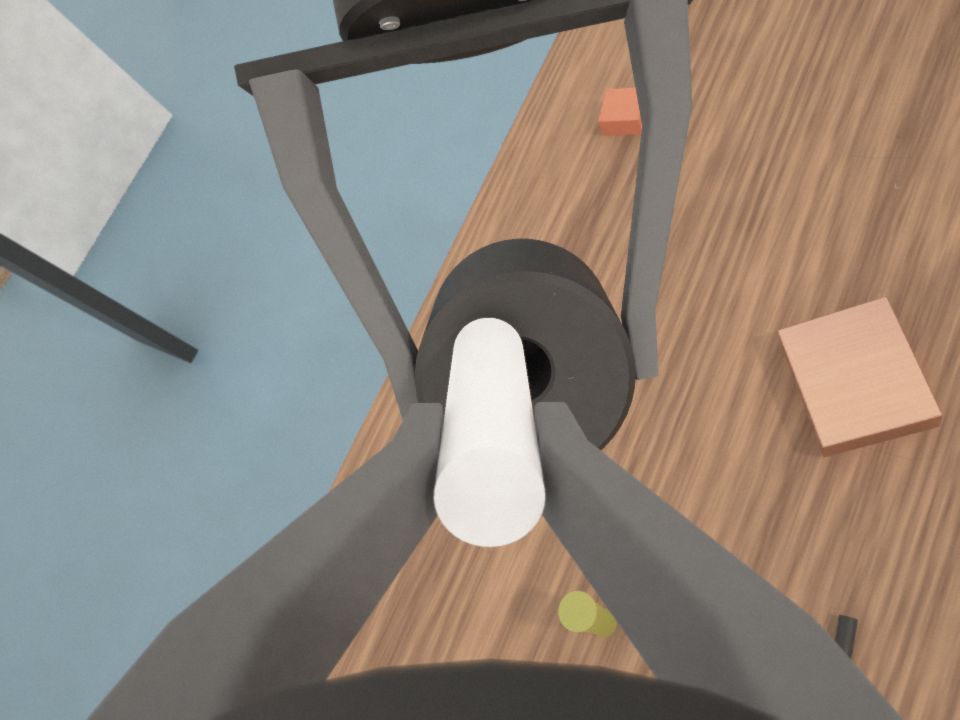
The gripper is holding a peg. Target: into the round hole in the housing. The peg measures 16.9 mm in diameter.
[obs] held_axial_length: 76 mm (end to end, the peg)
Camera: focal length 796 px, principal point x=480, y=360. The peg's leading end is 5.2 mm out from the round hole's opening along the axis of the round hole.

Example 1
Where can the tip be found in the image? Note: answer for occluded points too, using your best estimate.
x=488, y=351
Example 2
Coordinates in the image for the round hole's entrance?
x=517, y=372
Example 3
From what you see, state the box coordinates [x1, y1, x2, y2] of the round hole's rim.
[483, 340, 551, 404]
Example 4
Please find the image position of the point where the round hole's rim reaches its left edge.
x=483, y=372
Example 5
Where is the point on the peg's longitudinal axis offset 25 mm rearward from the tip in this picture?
x=488, y=386
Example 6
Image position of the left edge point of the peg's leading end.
x=453, y=351
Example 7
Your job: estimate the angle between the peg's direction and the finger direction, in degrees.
0
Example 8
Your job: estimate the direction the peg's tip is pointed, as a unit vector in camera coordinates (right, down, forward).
[0.01, -0.30, 0.95]
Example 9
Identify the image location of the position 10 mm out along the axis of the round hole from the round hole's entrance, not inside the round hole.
x=517, y=386
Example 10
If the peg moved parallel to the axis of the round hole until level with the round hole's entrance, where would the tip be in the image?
x=488, y=345
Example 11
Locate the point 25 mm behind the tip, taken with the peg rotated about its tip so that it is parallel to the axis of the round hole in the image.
x=486, y=386
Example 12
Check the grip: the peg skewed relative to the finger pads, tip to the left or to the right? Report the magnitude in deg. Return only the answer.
0°
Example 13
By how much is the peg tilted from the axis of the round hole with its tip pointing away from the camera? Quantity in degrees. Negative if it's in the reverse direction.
0
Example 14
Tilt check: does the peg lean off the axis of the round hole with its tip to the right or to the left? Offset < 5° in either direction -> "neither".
neither
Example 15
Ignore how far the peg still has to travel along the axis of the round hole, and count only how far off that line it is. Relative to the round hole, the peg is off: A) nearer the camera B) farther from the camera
A
